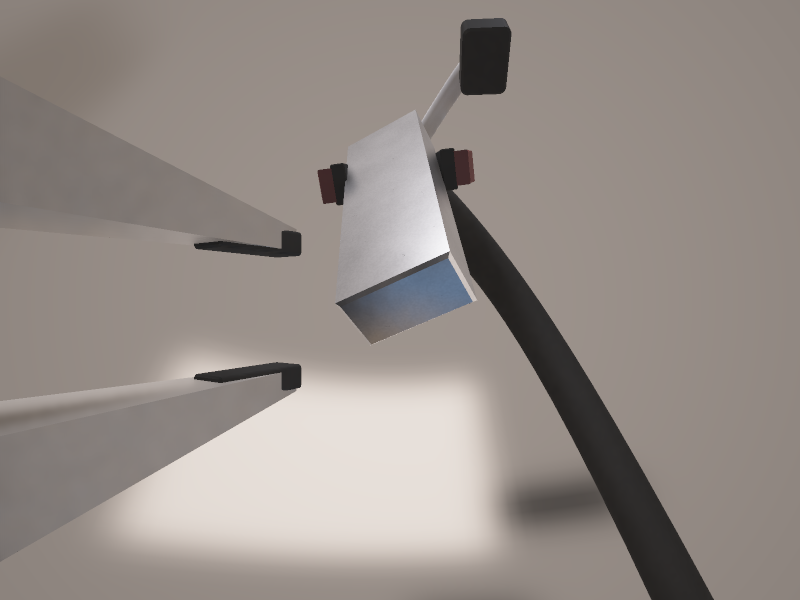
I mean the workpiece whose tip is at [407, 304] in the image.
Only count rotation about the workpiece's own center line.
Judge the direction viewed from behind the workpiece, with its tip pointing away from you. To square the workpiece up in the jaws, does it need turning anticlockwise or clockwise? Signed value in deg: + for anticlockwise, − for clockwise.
21
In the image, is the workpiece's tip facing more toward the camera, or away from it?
Toward
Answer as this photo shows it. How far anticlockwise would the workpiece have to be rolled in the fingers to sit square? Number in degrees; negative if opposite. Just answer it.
-21
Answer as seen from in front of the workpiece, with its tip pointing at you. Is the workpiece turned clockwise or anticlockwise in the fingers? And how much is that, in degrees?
Anticlockwise, 21°
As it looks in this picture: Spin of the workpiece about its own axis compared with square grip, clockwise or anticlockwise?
Anticlockwise
